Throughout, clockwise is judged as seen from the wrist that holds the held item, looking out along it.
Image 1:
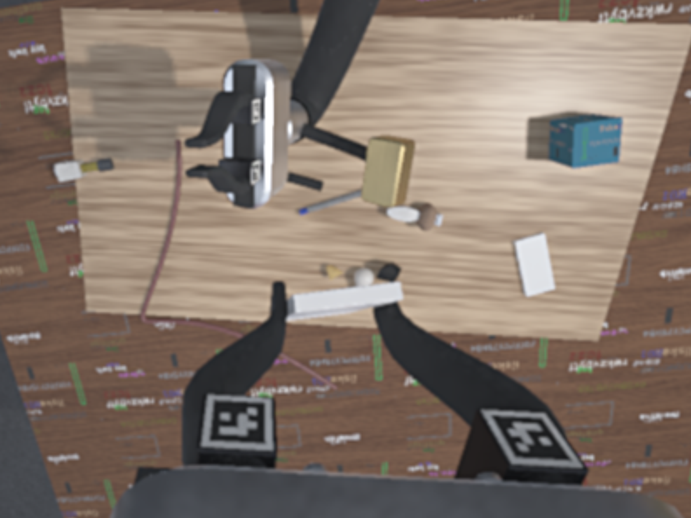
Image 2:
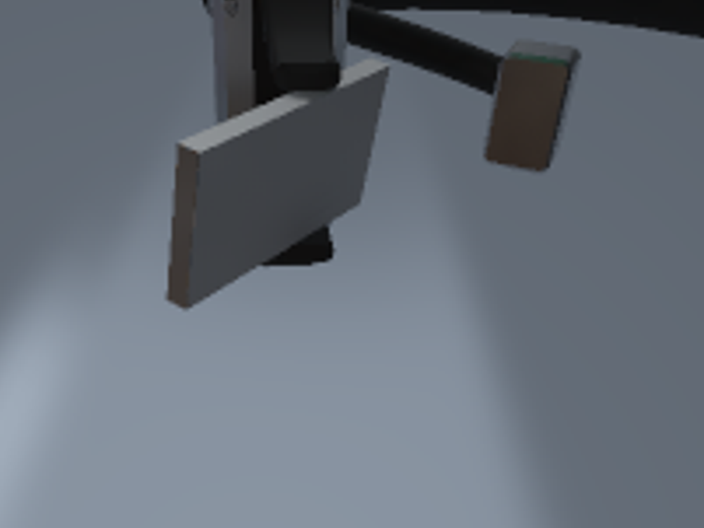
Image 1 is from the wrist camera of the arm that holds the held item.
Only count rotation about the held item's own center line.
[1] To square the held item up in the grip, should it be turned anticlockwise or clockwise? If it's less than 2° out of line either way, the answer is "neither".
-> clockwise

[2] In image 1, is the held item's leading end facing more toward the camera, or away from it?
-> away
